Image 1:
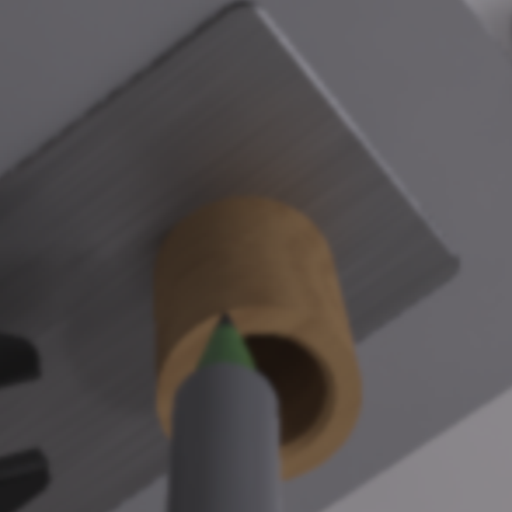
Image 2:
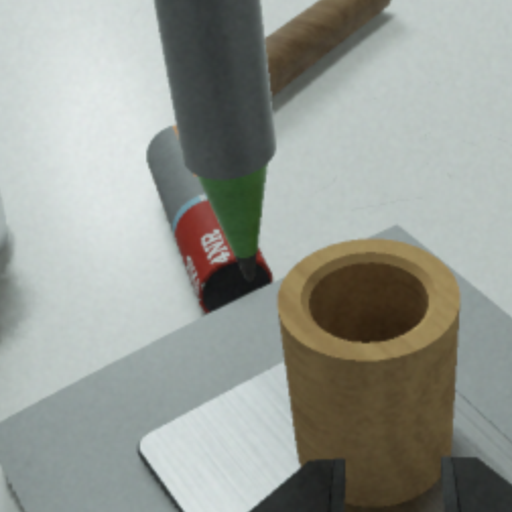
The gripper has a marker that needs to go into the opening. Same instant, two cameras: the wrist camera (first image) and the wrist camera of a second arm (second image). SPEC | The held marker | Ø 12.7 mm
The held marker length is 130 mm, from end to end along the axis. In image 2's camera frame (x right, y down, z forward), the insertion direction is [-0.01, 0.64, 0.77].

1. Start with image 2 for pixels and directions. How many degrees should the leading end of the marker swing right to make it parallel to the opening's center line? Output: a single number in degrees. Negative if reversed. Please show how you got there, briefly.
Leading end at (250, 278)
30 mm back along its center line: (223, 112)
If it were straight, that would be at (226, 105)
The difference has a component of 2.8 px left
At about 7.68 px/mm, that's 2.8 / 7.68 = 0.4 mm
Its back end leans asin(0.4 / 30) = 1° that way, so its leading end points right
Answer: -1
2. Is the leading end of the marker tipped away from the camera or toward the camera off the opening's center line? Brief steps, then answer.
If it were straight, the marker would be seen about 50° from end-on
It's seen about 47° from end-on
Its back end leans 50 - 47 = 3° toward the camera, so its leading end points away from the camera
Answer: Away
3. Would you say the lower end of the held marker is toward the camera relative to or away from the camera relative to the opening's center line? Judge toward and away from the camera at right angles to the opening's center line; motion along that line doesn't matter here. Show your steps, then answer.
Image 2: leading end at (250, 278), opening at (368, 295)
Image 1: leading end at (225, 316), opening at (259, 397)
Let g be the gap along the axis, d the offset away from image 2's camera, and s the offset to the right in image 2
s ≈ -18.0 mm
In image 2 it looks 3.3 mm out along the axis: 0.75 g + 0.66 d + 0.05 s = 3.3
In image 1 it looks -3.1 mm across the axis (right is positive): 1.0 d + 0.01 s = -3.1
Solving: g = 8.2 mm, d = -2.9 mm
Answer: Toward
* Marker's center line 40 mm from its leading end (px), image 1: (223, 482)
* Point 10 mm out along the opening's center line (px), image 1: (264, 435)
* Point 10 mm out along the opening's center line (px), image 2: (366, 246)
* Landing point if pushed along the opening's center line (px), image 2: (255, 318)
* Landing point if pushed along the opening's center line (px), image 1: (222, 288)
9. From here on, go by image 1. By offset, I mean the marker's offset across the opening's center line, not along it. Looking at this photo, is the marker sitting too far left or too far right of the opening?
It's sitting too far left.
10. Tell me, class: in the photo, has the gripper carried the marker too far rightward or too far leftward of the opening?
It has carried it too far leftward.
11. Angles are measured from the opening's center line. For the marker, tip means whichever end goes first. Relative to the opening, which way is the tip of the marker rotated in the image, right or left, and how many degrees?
Right, 3 degrees
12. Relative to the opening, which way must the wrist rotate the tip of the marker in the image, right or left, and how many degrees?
Left, 3 degrees
